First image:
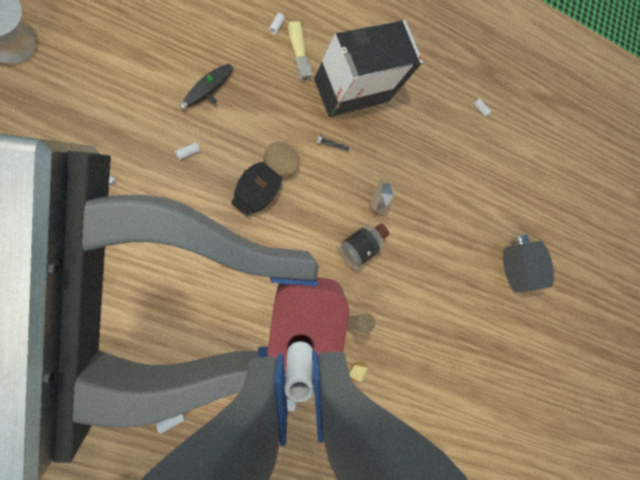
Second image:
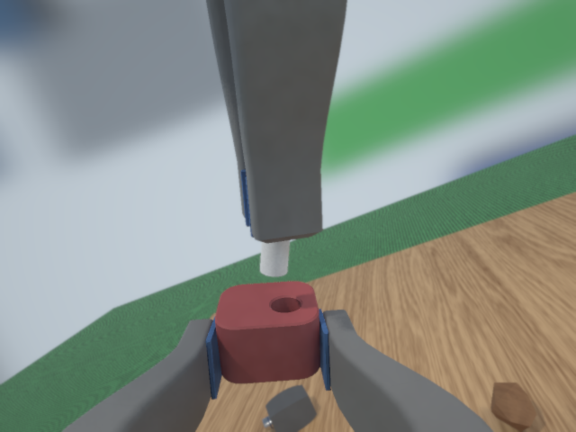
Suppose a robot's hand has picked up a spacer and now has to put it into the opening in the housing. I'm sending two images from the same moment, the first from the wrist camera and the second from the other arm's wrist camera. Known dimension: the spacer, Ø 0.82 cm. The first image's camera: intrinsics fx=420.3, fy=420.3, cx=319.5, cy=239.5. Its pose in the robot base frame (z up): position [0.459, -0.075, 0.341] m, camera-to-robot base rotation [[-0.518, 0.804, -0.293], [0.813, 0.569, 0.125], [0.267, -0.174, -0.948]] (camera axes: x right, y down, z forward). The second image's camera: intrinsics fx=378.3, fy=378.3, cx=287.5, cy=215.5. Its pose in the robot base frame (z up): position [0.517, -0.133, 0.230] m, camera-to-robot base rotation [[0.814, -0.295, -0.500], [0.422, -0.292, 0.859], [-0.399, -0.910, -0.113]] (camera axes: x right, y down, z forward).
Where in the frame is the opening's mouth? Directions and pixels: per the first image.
(300, 347)
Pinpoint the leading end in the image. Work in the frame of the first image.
(300, 353)
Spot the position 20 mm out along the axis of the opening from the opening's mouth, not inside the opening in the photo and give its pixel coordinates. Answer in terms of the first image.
(300, 374)
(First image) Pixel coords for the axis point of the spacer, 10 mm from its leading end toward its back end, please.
(299, 371)
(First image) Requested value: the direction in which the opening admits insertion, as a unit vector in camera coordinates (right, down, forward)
[-0.04, -0.15, 0.99]
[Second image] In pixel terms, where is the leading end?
(273, 270)
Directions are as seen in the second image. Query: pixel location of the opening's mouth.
(285, 303)
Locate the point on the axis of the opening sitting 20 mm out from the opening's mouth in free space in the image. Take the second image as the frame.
(282, 243)
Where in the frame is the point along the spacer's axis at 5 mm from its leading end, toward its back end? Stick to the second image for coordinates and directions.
(274, 255)
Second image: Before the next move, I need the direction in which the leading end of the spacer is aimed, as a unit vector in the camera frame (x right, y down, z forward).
[-0.08, 0.96, 0.28]
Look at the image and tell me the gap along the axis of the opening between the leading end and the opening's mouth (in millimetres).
11.7
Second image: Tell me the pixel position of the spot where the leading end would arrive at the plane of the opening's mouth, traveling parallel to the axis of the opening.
(276, 305)
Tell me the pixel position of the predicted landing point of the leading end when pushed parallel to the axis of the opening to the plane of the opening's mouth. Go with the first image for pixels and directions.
(300, 339)
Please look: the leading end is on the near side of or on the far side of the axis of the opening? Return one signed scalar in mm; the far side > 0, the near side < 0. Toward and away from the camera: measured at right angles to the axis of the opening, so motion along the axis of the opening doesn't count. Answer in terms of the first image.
-3.1
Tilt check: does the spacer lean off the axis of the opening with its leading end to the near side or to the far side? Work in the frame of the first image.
near side
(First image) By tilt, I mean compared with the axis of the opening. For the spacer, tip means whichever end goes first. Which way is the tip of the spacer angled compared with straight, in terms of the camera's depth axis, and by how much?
Toward the camera, 7°
